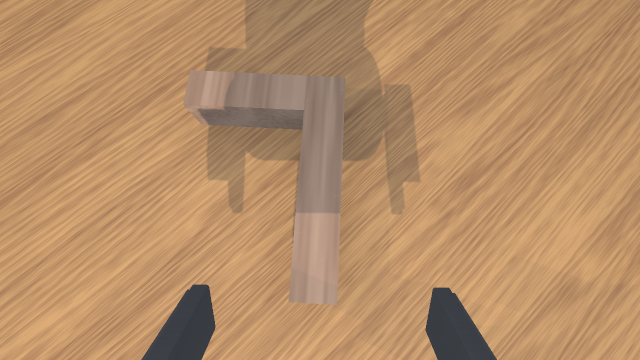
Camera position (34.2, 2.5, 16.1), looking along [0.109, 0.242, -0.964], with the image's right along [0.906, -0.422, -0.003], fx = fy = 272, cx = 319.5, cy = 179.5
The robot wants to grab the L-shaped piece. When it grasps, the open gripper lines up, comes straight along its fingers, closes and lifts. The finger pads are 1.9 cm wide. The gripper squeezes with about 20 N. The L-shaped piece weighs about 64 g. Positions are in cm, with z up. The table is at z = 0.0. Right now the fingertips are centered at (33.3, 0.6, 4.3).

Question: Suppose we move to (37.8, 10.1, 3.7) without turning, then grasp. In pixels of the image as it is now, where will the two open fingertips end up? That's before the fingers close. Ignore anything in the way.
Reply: (239, 85) and (404, 86)

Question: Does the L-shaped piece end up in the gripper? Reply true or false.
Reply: false
